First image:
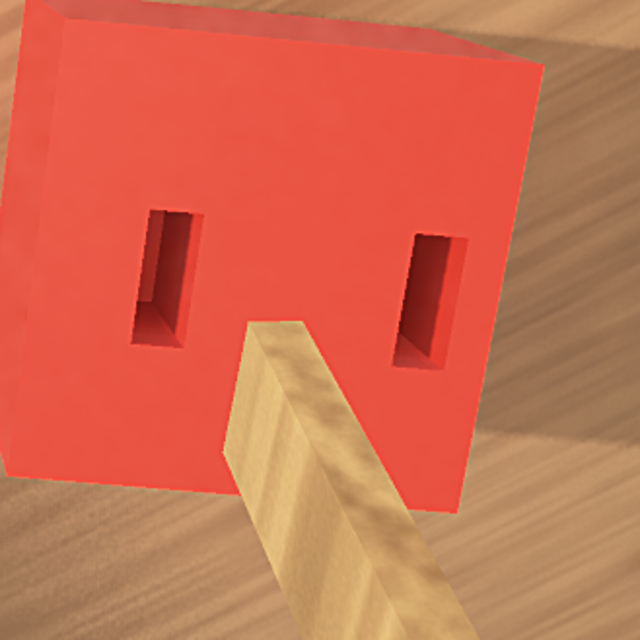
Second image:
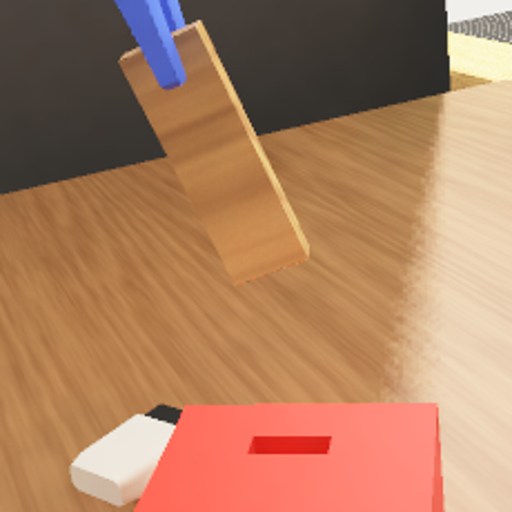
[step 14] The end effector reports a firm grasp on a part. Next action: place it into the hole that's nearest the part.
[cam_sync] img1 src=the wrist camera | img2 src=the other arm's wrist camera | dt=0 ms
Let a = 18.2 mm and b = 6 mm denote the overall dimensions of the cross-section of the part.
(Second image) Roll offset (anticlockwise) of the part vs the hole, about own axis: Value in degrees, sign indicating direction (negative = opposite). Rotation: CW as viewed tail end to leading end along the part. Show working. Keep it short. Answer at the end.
Across its leading end, its midline runs from (237, 280) to (309, 253)
Matched to the hole, that would run from (237, 278) to (309, 254)
So it's rolled about 4° anticlockwise
Final answer: 4
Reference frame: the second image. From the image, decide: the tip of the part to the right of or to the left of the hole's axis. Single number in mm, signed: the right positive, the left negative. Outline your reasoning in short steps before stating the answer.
Leading end at (272, 266), hole at (289, 444)
Gap along the axis ≈ 47.8 mm
Pushed straight in, it lands at (295, 444)
Its miss has a component of 5.8 px to the right
Scale that way ≈ 4.07 px/mm
Offset = 5.8 / 4.07 = 1.4 mm
Final answer: 1.4
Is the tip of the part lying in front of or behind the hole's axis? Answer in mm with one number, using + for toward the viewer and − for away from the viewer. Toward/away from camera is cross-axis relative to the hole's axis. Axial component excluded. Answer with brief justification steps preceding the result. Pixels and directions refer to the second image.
The second image: leading end at (272, 266), hole at (289, 444)
The first image: leading end at (261, 387), hole at (167, 279)
Let g be the gap along the axis, d the offset away from the second image's camera, and s the offset to the right in the second image
s ≈ 1.4 mm
In the second image it looks 40.0 mm out along the axis: 0.84 g + 0.54 d = 40.0
In the first image it looks 1.0 mm across the axis (right is positive): -0.86 d + 0.5 s = 1.0
Solving: g = 47.8 mm, d = -0.3 mm
Final answer: 0.3
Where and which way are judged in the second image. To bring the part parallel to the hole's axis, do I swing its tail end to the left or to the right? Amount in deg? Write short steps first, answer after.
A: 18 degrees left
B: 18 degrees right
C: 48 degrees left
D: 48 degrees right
Leading end at (272, 266)
30 mm back along its center line: (215, 152)
If it were straight, that would be at (256, 140)
The difference has a component of 42.5 px to the left
At about 4.61 px/mm, that's 42.5 / 4.61 = 9.2 mm
Its tail end leans asin(9.2 / 30) = 18° that way, so its leading end points to the right
Final answer: B
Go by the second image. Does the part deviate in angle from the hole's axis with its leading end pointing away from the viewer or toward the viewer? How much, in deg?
Away, 1 degree
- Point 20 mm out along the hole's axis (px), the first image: (200, 322)
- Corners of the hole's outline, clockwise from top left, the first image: (149, 208), (204, 213), (184, 348), (130, 343)
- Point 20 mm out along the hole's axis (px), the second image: (280, 373)
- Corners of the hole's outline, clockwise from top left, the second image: (253, 436), (331, 436), (327, 453), (247, 453)
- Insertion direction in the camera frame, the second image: [0.11, 0.92, 0.37]
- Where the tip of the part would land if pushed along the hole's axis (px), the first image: (168, 269)
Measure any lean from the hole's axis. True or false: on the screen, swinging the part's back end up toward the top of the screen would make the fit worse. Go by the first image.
False
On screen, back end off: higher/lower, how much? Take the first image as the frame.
Lower, 18°
